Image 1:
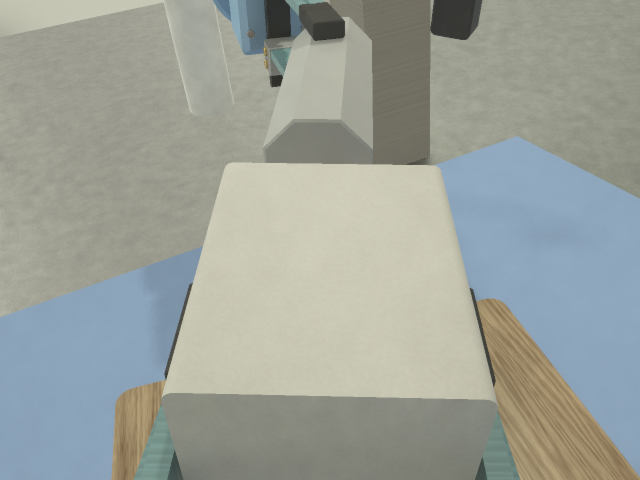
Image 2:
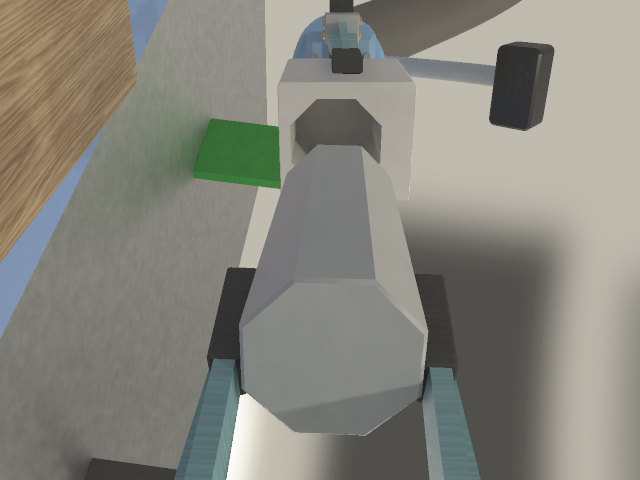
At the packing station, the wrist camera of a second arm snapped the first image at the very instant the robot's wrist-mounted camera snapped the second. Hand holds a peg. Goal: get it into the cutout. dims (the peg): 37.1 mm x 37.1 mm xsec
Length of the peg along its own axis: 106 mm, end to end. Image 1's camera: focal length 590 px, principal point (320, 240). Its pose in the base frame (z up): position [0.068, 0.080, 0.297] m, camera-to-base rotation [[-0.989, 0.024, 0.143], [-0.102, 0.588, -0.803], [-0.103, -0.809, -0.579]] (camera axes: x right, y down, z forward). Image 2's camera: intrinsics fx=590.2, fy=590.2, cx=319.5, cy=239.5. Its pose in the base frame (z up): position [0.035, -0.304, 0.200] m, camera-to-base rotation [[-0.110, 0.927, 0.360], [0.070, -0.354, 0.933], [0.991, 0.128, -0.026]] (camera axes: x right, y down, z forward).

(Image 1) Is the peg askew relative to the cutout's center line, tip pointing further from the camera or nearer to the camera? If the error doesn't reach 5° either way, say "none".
none

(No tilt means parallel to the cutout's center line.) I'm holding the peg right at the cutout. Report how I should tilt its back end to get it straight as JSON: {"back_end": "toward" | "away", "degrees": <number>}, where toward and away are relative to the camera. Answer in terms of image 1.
{"back_end": "toward", "degrees": 1.6}

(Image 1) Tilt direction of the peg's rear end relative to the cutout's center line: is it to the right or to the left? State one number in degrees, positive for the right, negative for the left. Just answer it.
2.3

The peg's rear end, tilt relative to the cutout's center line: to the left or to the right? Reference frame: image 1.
Right
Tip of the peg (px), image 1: (318, 169)
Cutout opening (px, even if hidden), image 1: (330, 266)
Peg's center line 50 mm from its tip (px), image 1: (326, 106)
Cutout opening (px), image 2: (335, 144)
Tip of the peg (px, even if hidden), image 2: (337, 194)
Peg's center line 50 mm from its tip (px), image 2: (335, 249)
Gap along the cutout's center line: 49.2 mm
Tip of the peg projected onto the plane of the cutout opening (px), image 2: (335, 154)
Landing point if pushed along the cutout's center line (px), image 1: (313, 265)
